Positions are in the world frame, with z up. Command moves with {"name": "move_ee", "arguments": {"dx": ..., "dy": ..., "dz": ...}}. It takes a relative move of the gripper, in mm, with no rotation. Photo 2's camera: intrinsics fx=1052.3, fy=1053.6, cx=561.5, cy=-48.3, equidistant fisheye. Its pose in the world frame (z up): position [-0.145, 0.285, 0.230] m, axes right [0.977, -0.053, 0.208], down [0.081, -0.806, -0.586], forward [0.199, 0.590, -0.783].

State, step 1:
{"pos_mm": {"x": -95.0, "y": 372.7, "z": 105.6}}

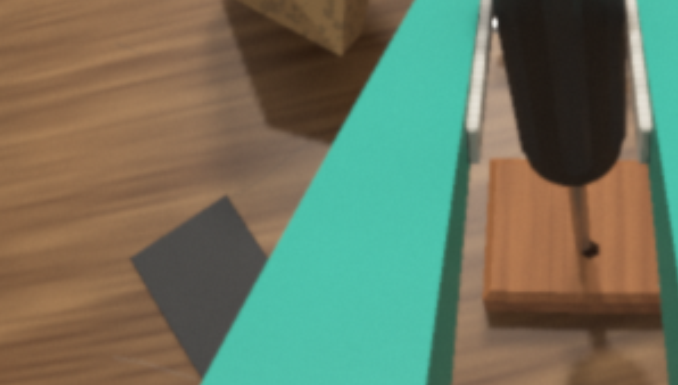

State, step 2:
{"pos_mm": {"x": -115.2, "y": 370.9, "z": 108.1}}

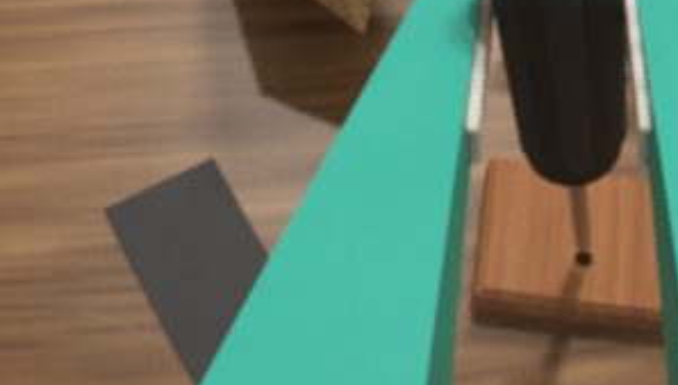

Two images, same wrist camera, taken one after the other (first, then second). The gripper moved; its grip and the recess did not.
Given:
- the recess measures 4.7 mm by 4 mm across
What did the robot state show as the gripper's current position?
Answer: {"x": -115.2, "y": 370.9, "z": 108.1}
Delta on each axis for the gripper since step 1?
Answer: {"x": -20.2, "y": -1.8, "z": 2.5}
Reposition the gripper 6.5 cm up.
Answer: {"name": "move_ee", "arguments": {"dx": 0.0, "dy": 0.0, "dz": 65.0}}
